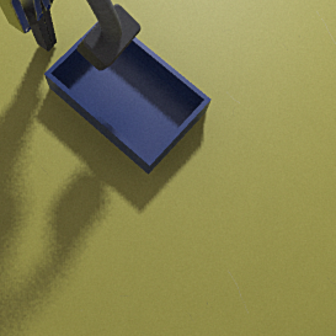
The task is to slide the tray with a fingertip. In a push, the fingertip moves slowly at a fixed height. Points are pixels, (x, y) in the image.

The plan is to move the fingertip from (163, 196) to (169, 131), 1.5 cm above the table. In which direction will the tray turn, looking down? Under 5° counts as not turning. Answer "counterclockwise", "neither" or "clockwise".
counterclockwise
